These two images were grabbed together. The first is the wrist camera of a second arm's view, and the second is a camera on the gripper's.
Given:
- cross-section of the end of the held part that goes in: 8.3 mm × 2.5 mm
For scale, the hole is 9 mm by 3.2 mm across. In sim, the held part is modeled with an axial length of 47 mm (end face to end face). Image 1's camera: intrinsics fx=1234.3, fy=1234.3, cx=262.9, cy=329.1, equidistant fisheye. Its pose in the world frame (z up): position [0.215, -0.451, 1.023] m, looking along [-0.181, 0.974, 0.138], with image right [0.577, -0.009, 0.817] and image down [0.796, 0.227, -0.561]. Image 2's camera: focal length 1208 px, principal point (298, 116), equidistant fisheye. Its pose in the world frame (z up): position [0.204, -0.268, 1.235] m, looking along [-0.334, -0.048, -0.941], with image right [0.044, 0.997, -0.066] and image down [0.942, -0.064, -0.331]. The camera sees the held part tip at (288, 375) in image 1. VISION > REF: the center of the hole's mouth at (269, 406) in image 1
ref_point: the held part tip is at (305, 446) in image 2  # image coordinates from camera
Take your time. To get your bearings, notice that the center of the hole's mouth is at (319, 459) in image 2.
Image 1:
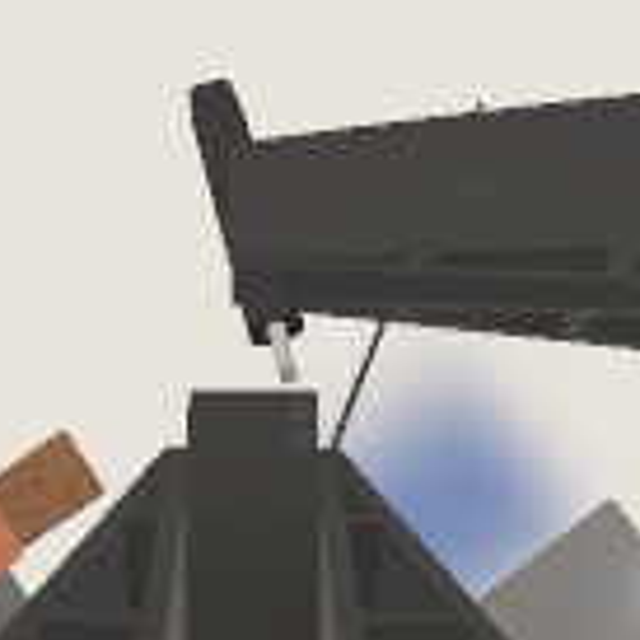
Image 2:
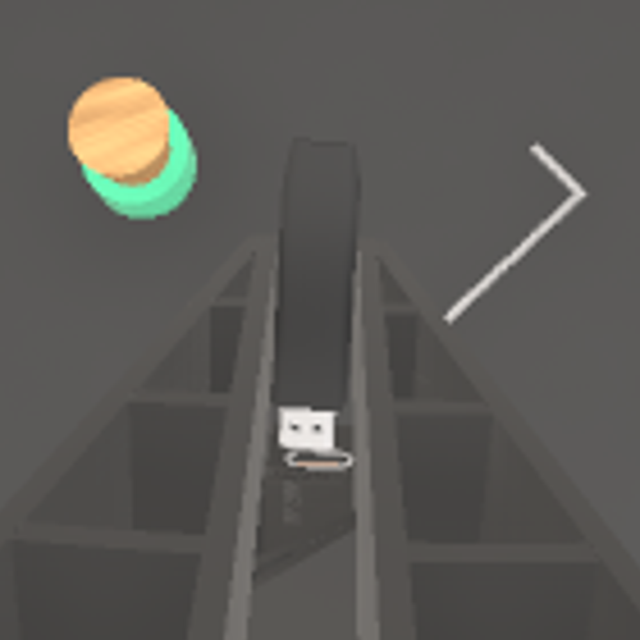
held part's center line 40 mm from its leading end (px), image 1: (222, 135)
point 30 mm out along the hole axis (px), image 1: (269, 214)
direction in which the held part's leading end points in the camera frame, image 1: [0.25, 0.91, -0.34]
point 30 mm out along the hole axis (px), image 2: (326, 288)
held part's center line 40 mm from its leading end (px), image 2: (321, 191)
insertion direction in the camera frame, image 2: [-0.03, 0.96, 0.28]
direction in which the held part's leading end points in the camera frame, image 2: [-0.06, 1.00, 0.03]
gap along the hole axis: 4.0 mm
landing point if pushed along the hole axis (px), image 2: (305, 468)
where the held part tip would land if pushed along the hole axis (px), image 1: (288, 402)
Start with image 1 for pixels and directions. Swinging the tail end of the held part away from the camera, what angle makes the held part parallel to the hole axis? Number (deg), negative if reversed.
-1.1
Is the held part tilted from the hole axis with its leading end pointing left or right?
right
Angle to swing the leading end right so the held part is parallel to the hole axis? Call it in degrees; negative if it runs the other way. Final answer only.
-14.6
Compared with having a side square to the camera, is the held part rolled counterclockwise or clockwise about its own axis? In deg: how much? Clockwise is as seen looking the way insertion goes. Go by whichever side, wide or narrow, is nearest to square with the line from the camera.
Unclear from this view: somewhere between 28.0° clockwise and 9.0° counterclockwise. A closer look or another angle would help.
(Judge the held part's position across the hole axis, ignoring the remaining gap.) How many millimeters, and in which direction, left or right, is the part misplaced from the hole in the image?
2.8 mm, right
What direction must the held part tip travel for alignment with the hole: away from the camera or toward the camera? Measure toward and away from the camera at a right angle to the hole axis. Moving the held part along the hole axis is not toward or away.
away
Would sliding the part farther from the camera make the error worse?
No
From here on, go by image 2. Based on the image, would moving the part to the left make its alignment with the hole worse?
Yes
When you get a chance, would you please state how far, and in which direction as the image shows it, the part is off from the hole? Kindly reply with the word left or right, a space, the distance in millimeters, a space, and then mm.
left 2.1 mm
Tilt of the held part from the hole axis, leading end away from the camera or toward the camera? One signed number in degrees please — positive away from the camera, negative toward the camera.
-14.6
